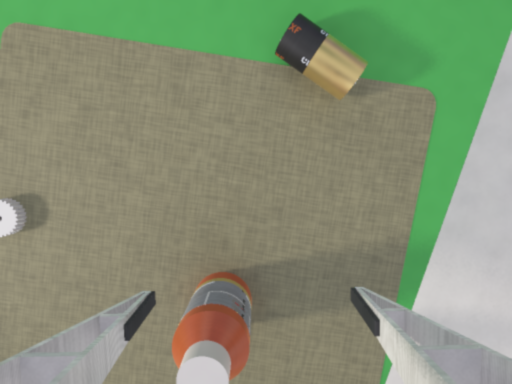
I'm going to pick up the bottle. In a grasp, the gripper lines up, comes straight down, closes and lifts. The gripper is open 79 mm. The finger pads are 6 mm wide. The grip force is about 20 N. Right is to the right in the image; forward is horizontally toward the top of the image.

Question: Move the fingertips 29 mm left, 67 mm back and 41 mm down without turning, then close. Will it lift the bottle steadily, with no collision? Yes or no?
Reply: Yes
